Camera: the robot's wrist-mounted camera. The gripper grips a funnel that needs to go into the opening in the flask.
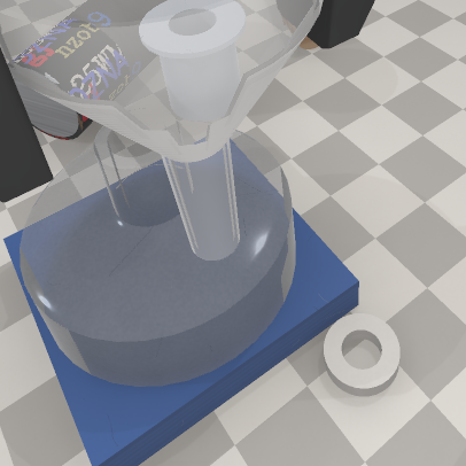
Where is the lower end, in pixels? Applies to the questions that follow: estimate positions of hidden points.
(215, 239)
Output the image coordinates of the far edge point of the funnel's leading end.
(209, 220)
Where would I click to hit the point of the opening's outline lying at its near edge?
(141, 155)
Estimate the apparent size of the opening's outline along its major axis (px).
61 px
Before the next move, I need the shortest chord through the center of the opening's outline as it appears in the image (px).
39 px
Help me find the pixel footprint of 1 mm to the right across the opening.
4.8
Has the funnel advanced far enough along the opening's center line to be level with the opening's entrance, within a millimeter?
yes
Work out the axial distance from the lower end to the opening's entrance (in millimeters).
0 mm
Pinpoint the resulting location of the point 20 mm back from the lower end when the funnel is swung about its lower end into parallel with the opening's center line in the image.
(199, 163)
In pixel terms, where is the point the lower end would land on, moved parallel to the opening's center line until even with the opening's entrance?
(215, 239)
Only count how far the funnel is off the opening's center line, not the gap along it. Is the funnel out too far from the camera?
No
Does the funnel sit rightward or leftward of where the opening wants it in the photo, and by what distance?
Rightward, 10 mm
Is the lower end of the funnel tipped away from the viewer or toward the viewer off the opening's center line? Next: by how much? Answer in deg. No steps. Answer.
0°
